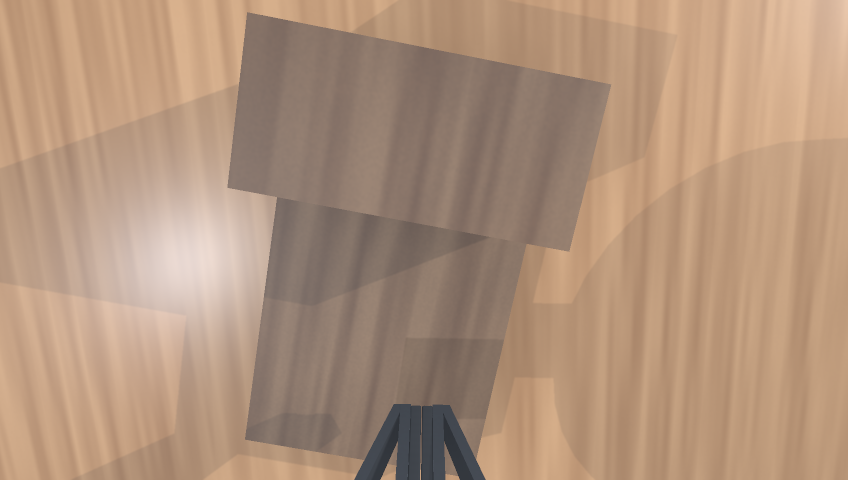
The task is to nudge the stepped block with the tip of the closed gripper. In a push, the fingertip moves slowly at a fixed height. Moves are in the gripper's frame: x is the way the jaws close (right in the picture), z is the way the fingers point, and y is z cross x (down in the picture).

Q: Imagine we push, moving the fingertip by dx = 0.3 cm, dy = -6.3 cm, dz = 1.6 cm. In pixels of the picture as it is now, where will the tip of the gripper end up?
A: (444, 95)

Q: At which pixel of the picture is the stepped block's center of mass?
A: (400, 230)

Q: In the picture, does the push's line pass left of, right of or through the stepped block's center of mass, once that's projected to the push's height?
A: Right of it

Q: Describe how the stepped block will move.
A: It slides, and turns counterclockwise by about 10° (seen from above).

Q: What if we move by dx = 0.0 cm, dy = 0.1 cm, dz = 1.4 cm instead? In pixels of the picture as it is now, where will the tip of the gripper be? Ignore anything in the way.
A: (422, 375)

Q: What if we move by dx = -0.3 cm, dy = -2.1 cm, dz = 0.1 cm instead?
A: (409, 334)

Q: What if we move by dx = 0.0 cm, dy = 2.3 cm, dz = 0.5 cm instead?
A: (420, 474)
